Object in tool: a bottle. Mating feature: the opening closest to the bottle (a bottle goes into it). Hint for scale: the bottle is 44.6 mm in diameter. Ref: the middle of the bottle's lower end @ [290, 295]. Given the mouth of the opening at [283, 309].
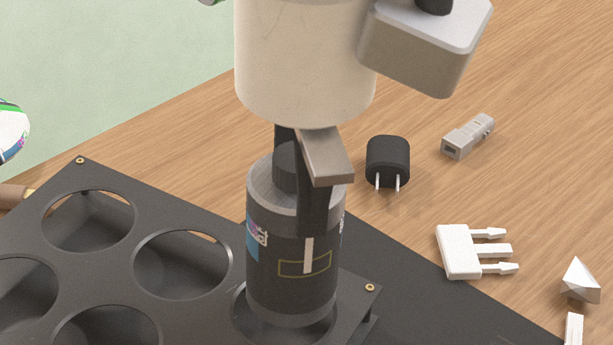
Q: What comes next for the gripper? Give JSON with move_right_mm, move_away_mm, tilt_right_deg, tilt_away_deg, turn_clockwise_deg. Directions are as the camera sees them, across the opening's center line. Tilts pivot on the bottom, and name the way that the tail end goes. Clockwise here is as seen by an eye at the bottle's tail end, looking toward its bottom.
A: {"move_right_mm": -3.1, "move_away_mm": -0.7, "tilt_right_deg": 0, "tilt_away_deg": 0, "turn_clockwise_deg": 0}
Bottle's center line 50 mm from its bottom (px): [294, 222]
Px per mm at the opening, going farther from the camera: 1.5
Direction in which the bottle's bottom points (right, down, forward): [-0.05, 0.76, 0.65]
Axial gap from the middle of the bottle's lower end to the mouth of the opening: 10.4 mm
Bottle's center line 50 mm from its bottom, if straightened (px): [294, 222]
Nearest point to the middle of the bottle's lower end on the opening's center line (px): [284, 295]
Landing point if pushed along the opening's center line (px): [289, 308]
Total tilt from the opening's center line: 0°
